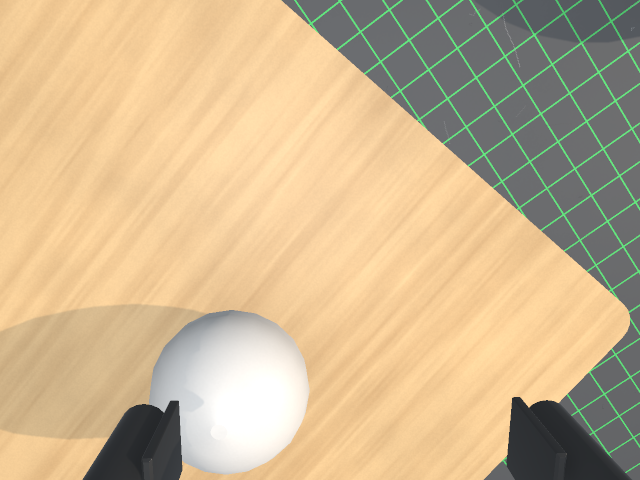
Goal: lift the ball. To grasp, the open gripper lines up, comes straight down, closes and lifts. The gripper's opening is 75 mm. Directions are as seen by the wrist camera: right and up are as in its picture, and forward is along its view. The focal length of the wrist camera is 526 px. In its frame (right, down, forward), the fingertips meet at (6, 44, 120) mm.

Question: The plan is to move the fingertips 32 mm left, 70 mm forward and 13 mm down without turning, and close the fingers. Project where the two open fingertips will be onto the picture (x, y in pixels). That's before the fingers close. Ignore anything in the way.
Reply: (144, 398) and (351, 396)

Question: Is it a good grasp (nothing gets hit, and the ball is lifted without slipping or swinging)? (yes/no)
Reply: yes

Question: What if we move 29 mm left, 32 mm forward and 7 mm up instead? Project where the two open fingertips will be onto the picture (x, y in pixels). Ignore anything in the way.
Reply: (110, 368) and (370, 366)

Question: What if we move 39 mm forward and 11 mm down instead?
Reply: (215, 422) and (462, 419)

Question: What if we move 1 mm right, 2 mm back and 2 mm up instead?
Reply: (184, 431) and (517, 427)
